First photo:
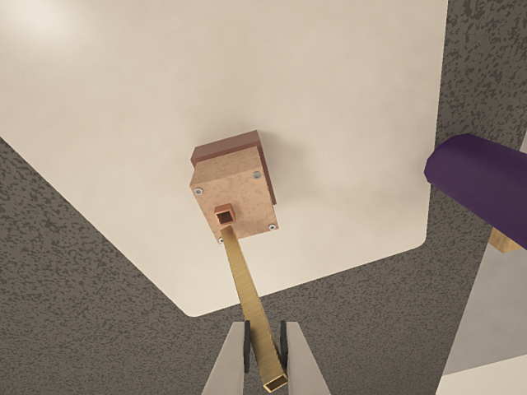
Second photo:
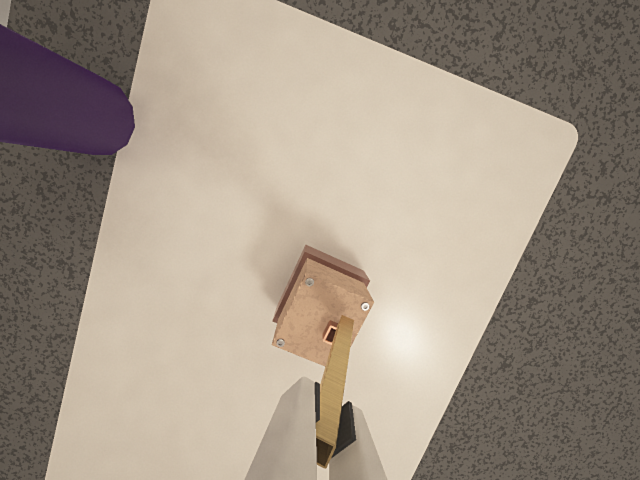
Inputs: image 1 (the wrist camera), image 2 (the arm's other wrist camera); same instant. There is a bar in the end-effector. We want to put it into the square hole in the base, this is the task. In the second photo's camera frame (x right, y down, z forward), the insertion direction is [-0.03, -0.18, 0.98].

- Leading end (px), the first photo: [227, 231]
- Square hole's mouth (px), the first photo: [224, 217]
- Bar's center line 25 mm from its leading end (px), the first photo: [234, 251]
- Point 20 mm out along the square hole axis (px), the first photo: [224, 234]
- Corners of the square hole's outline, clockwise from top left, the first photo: [216, 214], [229, 211], [233, 221], [220, 224]
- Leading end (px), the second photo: [345, 323]
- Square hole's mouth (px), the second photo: [334, 336]
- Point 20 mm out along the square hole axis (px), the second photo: [337, 352]
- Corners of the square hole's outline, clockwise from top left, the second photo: [331, 328], [344, 333], [338, 345], [325, 340]
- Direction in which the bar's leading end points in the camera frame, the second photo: [0.18, -0.10, 0.98]
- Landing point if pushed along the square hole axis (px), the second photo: [345, 322]
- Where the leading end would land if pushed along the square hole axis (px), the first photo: [227, 230]
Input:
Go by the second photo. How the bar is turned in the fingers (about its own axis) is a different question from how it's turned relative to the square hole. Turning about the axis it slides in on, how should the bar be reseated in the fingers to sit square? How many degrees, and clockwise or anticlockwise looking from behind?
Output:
19 degrees clockwise
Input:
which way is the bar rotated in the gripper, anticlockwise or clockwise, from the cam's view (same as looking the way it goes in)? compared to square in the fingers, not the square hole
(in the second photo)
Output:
anticlockwise
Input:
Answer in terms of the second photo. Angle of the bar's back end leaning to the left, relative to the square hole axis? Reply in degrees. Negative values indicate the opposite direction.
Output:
11
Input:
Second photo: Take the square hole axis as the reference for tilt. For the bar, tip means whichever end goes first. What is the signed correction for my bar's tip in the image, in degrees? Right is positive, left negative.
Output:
-11°
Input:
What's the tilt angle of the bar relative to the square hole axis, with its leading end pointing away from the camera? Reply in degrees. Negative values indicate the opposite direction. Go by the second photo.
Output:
7
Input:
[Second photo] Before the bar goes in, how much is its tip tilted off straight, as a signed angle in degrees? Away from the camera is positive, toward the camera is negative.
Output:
+7°
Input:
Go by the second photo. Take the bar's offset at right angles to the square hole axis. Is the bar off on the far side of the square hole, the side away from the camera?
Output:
No
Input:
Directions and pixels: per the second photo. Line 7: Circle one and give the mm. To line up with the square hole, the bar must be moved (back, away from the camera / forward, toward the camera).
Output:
Back, away from the camera, 9.6 mm
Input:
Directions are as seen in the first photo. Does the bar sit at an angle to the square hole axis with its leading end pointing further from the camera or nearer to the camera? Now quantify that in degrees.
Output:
Further, 5°
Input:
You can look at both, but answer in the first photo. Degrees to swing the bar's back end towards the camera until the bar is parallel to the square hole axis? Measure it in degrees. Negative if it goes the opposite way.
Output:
-5
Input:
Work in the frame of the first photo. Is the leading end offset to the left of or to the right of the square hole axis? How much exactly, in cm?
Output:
Right, 0.27 cm
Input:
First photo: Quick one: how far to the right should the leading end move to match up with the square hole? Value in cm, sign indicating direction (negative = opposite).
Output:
-0.27
